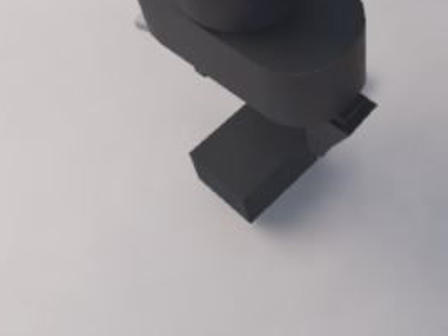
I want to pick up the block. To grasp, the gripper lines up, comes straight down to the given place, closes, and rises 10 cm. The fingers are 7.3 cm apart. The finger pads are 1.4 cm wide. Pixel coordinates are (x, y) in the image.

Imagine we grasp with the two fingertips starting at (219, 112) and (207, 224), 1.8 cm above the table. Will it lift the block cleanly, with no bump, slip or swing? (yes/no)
no
